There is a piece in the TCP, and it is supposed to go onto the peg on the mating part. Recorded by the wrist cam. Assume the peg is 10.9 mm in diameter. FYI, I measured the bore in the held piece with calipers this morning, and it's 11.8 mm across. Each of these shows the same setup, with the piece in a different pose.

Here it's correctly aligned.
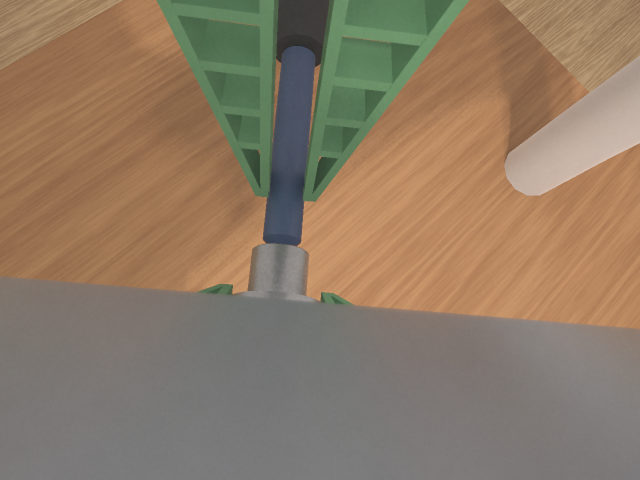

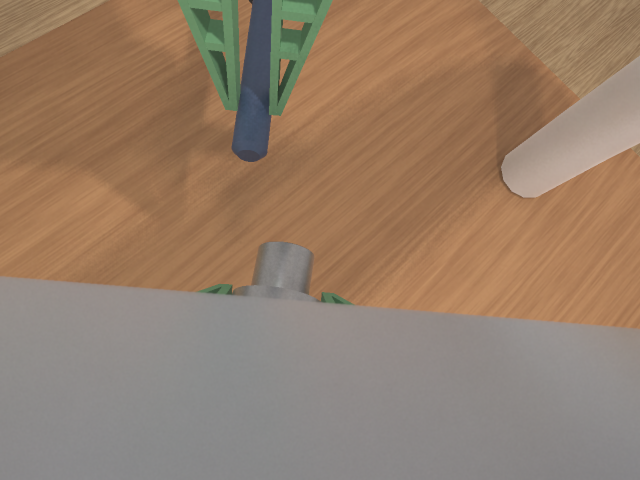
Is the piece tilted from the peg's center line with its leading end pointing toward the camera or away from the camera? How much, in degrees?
away, 0.1°
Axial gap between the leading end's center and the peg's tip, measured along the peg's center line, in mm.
30.1 mm
